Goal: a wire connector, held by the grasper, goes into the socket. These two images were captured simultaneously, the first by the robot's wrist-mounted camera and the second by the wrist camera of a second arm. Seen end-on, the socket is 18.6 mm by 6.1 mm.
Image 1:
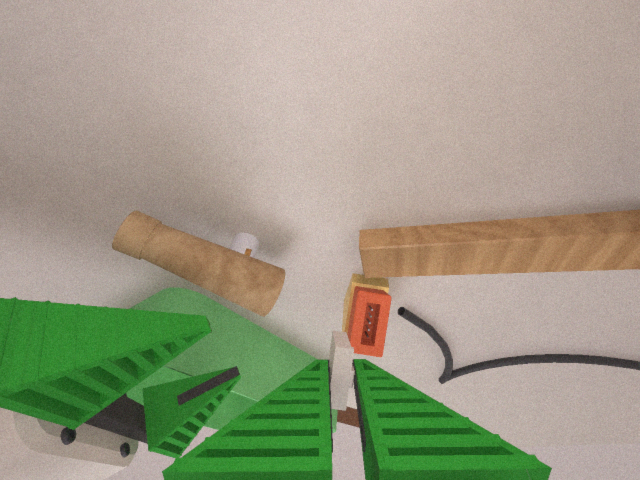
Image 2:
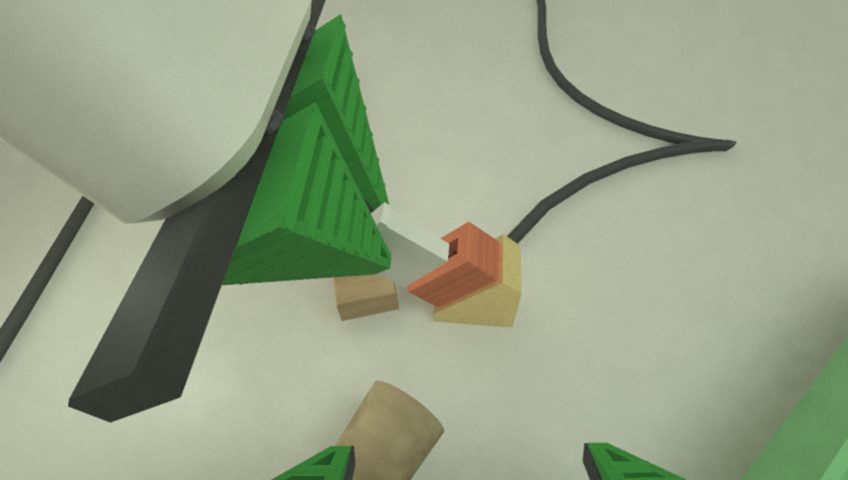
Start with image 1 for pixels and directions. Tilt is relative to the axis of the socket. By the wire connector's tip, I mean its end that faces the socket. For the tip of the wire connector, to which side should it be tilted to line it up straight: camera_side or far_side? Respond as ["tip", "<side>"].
["tip", "camera_side"]

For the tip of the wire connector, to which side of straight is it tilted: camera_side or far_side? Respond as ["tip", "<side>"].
["tip", "far_side"]

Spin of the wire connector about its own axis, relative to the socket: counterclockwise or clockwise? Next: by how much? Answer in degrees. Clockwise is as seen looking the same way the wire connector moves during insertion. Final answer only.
Counterclockwise, 1°

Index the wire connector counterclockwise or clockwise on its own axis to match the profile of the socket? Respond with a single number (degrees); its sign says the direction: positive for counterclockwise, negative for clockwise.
-1

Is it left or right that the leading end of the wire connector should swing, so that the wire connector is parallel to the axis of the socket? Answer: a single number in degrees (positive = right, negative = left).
2

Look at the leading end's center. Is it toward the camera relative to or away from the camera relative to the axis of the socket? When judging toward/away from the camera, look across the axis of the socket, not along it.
Away

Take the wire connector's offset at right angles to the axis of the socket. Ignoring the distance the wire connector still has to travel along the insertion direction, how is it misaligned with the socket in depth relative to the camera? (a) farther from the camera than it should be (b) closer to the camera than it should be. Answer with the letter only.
a

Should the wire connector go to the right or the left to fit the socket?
It should go to the right.

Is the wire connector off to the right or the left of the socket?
It's off to the left.

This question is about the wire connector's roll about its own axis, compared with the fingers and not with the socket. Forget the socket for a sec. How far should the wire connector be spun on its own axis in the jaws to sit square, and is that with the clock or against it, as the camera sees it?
9 degrees against the clock

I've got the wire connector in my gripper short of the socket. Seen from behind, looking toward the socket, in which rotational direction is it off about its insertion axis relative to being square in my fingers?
Clockwise
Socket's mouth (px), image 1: (370, 324)
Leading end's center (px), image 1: (336, 353)
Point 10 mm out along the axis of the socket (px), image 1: (374, 332)
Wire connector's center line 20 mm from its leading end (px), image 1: (340, 376)
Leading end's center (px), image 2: (426, 266)
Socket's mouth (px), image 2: (436, 257)
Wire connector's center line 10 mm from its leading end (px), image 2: (396, 250)
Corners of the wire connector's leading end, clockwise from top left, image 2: (407, 271), (449, 244), (448, 261), (405, 287)
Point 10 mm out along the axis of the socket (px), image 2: (412, 242)
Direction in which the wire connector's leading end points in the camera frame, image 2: [0.77, 0.45, 0.46]
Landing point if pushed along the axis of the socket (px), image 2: (457, 284)
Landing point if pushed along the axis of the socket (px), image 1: (334, 343)
